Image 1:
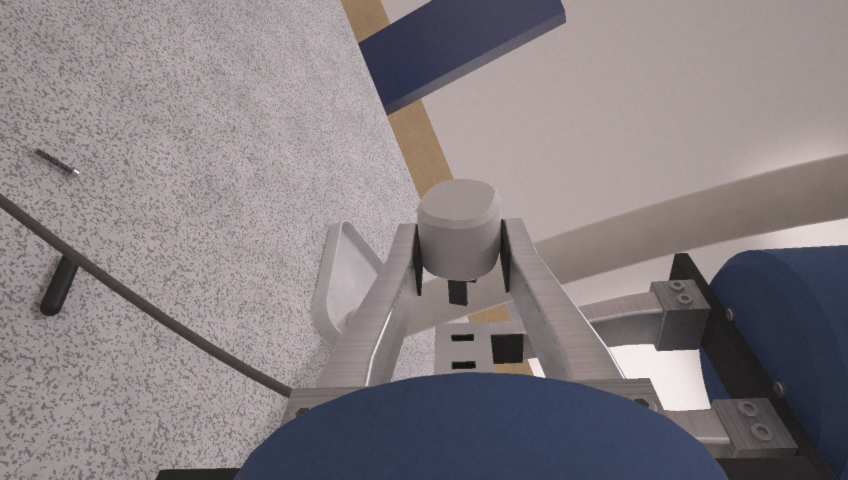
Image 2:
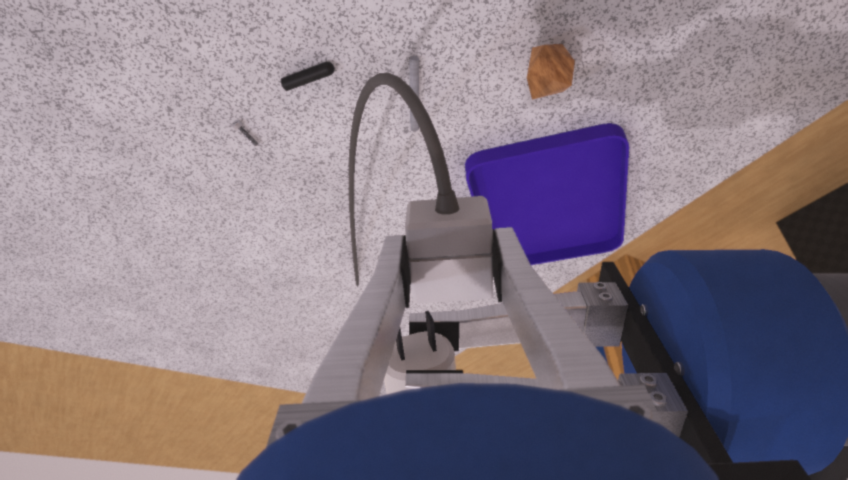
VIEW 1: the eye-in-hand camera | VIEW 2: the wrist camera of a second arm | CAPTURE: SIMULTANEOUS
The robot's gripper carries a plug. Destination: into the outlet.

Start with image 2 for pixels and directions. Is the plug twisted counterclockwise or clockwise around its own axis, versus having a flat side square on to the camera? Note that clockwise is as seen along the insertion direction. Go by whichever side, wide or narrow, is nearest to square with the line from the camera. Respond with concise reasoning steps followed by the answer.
Across its tip, its midline runs from [394, 323] to [431, 314]
Square to the camera, that would run from [394, 321] to [431, 316]
So it's rolled about 11° clockwise
So: Clockwise

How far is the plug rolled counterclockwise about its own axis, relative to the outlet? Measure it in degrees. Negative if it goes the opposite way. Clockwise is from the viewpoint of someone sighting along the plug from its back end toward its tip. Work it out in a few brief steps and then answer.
Across its tip, its midline runs from [394, 323] to [431, 314]
Matched to the outlet, that would run from [394, 320] to [431, 317]
So it's rolled about 17° clockwise
So: -17

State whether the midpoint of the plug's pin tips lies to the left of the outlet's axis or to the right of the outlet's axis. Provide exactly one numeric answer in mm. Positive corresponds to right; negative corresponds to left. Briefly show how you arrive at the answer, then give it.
Tip at [413, 318], outlet at [452, 285]
Gap along the axis ≈ 13.5 mm
Pushed straight in, it lands at [409, 289]
Its miss has a component of 42.9 px left
Scale that way ≈ 2.77 px/mm
Offset = 42.9 / 2.77 = 15.5 mm
So: -15.5

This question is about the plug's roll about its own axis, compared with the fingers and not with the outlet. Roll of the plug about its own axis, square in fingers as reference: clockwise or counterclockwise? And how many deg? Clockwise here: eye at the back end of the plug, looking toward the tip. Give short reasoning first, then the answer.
Across its tip, its midline runs from [394, 323] to [431, 314]
Square in the fingers, that would run from [394, 320] to [431, 317]
So it's rolled about 17° clockwise
So: 17° clockwise

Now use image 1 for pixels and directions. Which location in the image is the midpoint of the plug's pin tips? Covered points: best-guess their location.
[463, 292]

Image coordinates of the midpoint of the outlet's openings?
[463, 351]

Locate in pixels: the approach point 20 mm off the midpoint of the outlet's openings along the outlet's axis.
[460, 308]

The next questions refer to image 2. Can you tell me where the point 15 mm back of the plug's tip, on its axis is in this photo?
[416, 349]

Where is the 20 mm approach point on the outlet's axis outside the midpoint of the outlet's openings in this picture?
[455, 328]

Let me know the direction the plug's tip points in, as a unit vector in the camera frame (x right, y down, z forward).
[-0.08, -0.87, -0.49]

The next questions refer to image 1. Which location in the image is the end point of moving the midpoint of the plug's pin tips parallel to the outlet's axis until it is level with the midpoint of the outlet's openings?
[464, 319]
